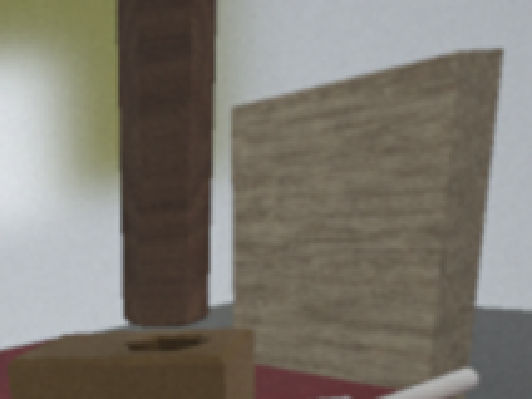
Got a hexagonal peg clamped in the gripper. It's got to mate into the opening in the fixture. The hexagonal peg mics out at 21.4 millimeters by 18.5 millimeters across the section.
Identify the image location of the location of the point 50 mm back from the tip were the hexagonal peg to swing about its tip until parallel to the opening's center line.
(155, 100)
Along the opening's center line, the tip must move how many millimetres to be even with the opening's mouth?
6.8 mm
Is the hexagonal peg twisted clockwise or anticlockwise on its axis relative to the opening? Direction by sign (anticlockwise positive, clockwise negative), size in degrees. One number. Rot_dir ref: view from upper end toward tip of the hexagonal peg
15
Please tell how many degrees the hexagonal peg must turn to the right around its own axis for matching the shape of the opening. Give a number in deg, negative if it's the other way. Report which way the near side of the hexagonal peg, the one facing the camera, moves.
-15
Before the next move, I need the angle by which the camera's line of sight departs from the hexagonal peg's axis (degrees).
80 deg
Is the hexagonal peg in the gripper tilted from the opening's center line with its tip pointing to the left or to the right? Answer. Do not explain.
Left
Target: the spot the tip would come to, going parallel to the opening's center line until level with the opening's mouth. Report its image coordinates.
(166, 348)
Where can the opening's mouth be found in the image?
(166, 342)
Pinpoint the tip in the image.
(165, 321)
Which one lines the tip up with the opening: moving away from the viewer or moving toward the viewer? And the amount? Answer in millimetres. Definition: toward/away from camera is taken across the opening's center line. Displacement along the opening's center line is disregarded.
Can't tell exactly from this view: somewhere between 1.0 mm toward and 14.0 mm away. A closer look or another angle would help.
